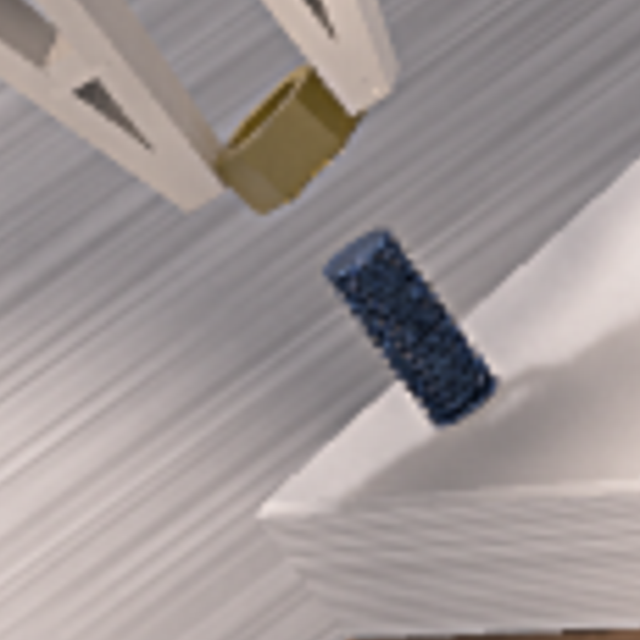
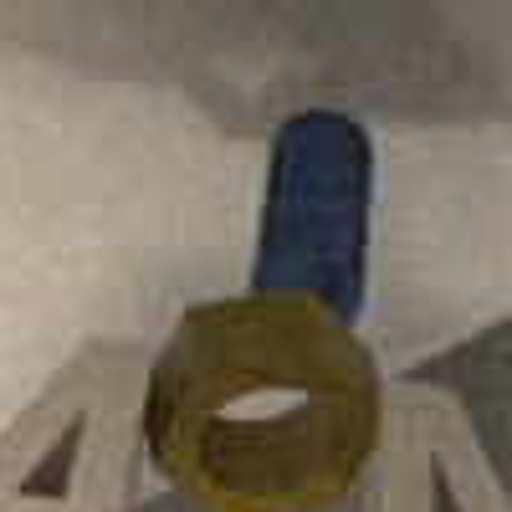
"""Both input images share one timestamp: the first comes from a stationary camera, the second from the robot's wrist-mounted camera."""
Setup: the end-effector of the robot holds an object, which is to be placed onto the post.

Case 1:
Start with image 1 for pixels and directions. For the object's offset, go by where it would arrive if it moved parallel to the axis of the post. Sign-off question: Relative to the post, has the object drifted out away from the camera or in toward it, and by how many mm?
In toward the camera, 2.7 mm

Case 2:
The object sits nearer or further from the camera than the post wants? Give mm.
Nearer, 2.7 mm.

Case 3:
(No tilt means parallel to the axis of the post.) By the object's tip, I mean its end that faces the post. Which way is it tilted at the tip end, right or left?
right

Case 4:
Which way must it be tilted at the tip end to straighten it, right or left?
left

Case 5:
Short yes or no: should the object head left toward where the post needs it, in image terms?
Yes

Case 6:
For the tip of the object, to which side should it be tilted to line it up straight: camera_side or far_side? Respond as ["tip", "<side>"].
["tip", "far_side"]

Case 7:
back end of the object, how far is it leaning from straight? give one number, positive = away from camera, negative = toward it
+5°

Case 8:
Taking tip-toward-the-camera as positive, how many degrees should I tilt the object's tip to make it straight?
-5 degrees
